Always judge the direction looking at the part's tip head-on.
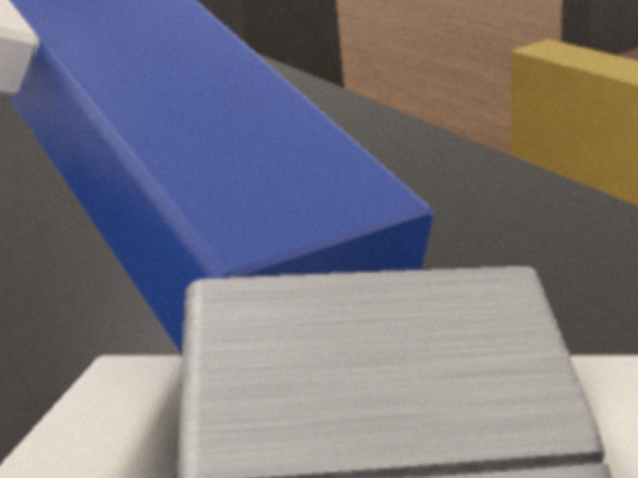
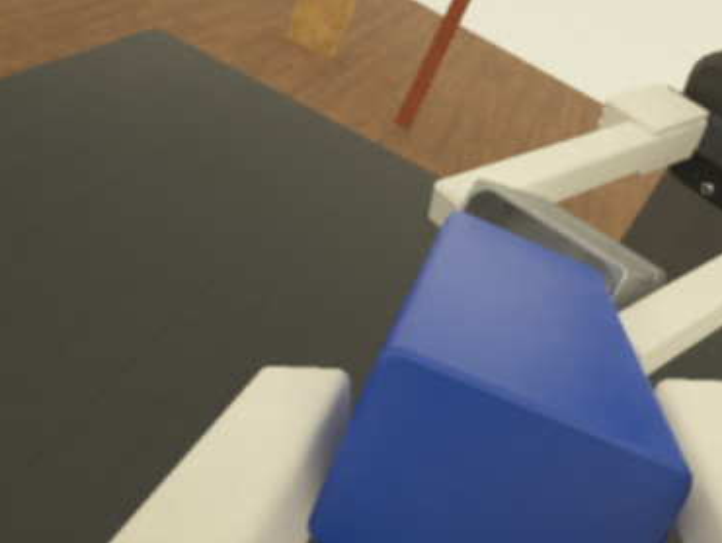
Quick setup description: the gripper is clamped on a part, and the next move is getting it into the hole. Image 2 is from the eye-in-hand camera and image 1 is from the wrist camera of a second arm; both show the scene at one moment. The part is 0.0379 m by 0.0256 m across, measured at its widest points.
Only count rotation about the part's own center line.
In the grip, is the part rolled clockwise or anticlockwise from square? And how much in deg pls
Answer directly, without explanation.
22° anticlockwise

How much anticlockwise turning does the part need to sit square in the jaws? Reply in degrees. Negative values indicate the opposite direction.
-22
